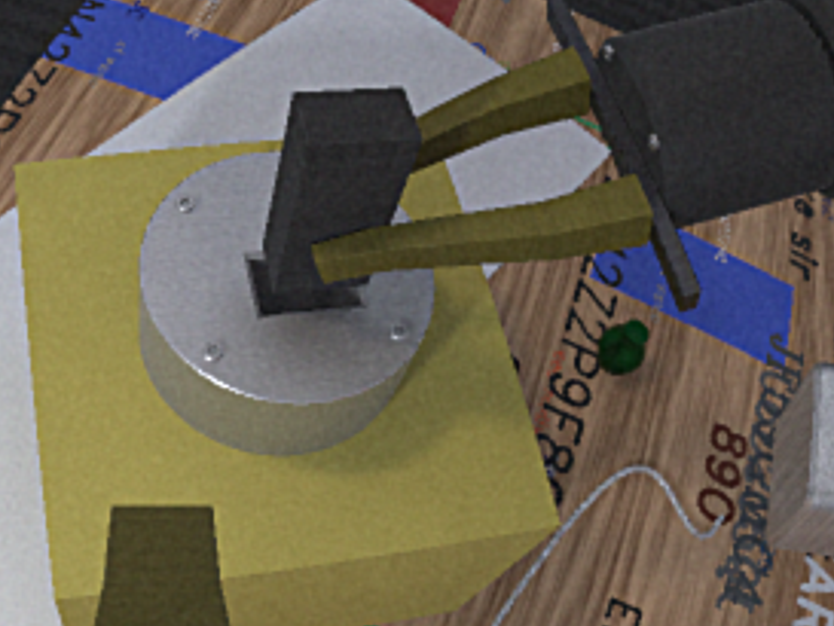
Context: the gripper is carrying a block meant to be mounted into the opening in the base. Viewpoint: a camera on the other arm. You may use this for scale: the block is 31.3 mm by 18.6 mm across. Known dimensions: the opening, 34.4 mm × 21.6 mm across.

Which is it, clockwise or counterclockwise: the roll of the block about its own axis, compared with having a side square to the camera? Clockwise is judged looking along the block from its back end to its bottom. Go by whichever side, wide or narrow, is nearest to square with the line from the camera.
counterclockwise
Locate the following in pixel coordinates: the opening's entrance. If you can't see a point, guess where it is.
(306, 279)
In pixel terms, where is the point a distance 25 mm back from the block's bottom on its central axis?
(327, 221)
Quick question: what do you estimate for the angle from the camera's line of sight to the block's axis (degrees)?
34
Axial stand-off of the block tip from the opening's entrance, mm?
8 mm
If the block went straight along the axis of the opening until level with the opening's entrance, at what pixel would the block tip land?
(310, 279)
